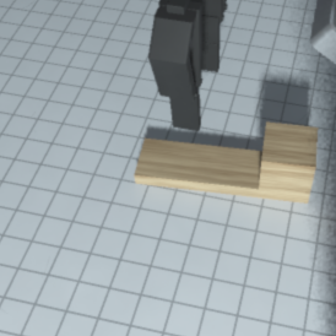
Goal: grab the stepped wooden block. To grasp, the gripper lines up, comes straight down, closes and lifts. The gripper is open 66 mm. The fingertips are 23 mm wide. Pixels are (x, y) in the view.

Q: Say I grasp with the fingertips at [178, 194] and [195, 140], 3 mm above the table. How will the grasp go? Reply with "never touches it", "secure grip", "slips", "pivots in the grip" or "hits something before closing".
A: secure grip
